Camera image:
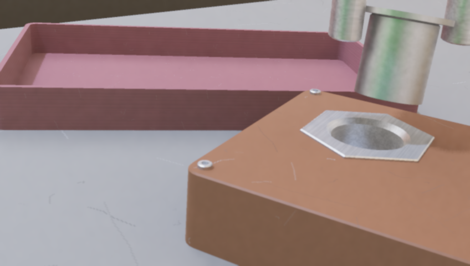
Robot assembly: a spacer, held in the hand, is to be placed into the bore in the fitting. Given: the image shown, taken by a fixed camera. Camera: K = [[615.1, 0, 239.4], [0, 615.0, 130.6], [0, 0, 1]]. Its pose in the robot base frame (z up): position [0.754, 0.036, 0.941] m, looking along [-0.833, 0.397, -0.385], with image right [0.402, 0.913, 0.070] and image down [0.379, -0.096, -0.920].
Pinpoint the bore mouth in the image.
[367, 132]
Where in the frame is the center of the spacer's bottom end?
[387, 96]
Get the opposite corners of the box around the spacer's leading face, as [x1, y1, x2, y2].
[354, 89, 422, 104]
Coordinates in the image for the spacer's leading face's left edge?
[354, 90]
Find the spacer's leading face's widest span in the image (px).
69 px
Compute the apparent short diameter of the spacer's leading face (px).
8 px
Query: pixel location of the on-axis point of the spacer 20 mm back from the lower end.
[399, 42]
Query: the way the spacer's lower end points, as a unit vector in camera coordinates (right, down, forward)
[-0.17, 0.96, 0.21]
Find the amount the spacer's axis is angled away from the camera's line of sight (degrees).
84°
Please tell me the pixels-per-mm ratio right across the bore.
2.7
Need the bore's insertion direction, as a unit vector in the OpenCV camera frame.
[-0.07, 0.92, 0.38]
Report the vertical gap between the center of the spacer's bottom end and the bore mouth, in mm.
14 mm
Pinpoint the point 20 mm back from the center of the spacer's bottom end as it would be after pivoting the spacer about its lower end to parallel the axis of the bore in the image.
[396, 43]
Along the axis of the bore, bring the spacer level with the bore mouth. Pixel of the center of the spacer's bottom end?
[381, 130]
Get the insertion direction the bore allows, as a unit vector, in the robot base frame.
[0.00, 0.00, -1.00]
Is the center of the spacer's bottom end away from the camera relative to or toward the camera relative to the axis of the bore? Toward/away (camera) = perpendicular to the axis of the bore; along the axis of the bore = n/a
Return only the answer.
Away
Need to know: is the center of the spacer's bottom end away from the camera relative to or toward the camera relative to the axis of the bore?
Away
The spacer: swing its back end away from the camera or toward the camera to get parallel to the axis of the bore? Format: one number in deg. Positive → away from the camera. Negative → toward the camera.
-11
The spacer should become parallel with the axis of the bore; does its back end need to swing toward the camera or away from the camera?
Toward
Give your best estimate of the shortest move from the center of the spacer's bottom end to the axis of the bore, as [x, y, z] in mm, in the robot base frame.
[0.3, -6.6, 0.0]
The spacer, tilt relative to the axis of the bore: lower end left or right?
Left
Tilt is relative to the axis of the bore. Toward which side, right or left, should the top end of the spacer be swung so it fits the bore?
left
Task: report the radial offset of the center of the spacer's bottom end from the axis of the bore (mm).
7 mm
